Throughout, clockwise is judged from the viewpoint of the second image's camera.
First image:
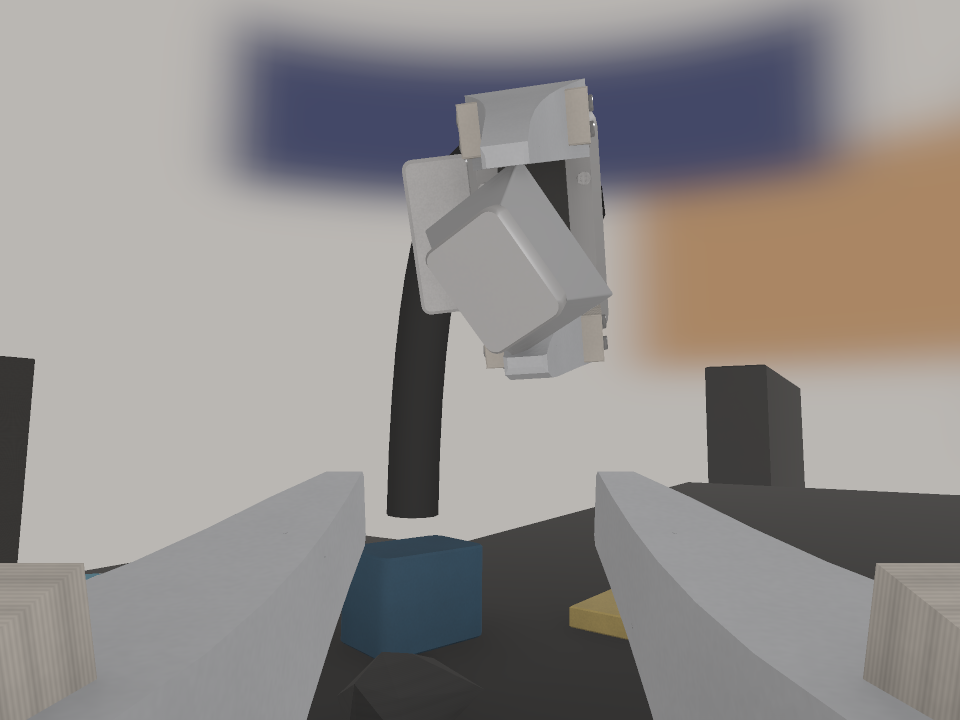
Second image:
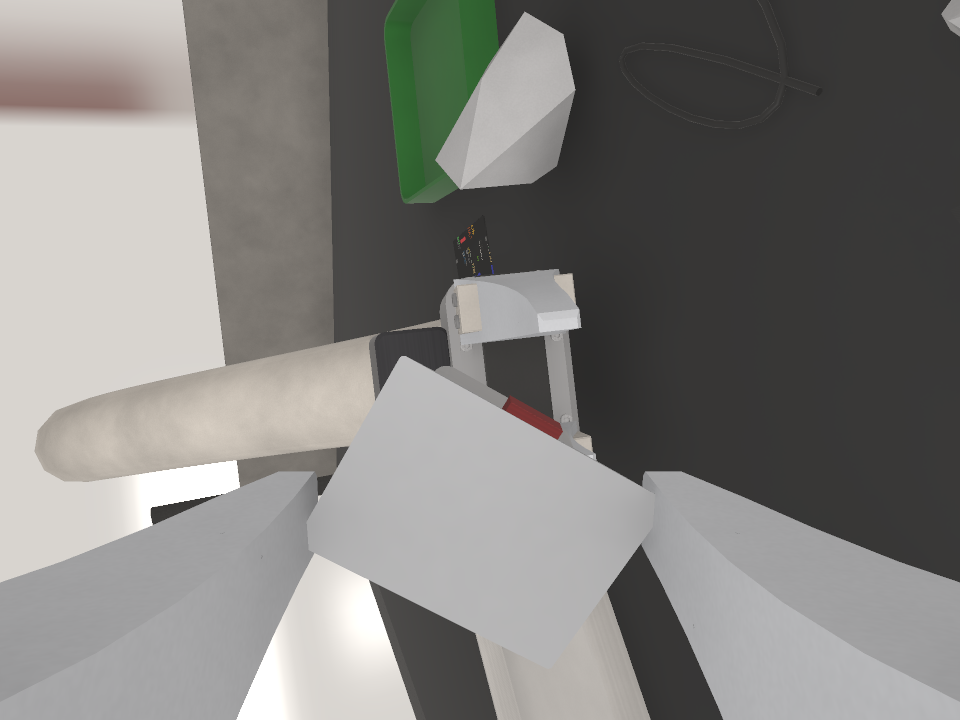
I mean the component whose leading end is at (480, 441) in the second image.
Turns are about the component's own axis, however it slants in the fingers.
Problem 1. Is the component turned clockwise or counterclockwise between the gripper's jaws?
clockwise
